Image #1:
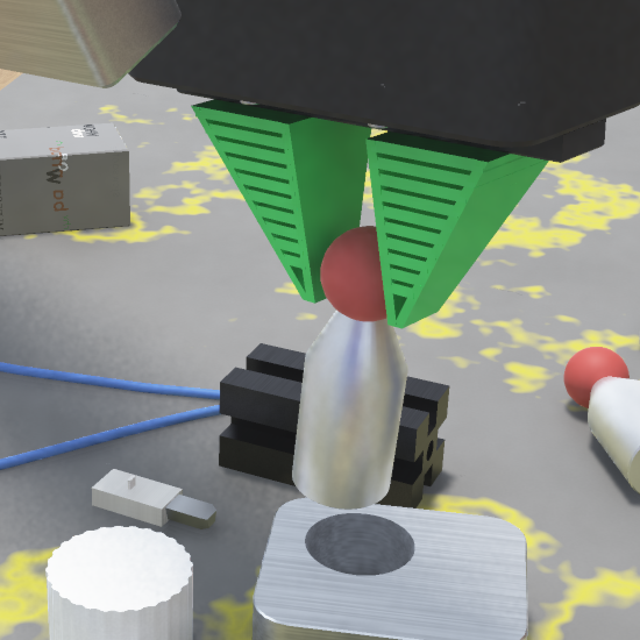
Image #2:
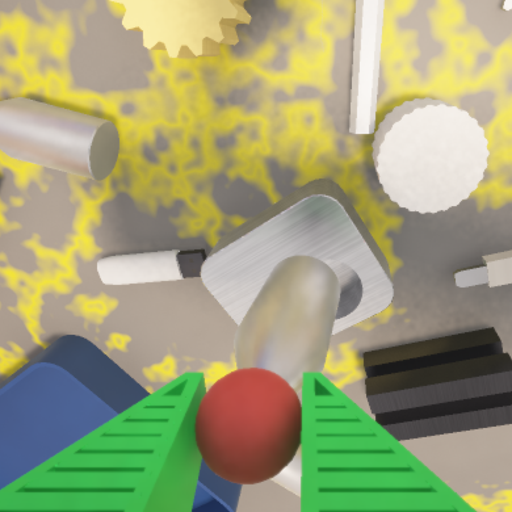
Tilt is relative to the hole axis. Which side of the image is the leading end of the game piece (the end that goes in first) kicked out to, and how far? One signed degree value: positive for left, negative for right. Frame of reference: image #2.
-6°
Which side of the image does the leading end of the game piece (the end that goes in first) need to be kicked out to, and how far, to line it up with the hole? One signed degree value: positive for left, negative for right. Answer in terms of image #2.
6°
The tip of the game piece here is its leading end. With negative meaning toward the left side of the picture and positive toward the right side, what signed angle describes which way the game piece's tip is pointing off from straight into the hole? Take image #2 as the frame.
+6°
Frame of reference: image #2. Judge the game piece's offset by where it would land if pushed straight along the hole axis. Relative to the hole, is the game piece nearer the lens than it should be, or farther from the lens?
Nearer
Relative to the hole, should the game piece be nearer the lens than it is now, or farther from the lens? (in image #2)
Farther
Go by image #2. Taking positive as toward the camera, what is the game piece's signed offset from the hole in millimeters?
+18.0 mm
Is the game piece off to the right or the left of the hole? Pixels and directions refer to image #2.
It's off to the left.
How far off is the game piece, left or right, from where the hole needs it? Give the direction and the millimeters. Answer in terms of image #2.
8.4 mm left
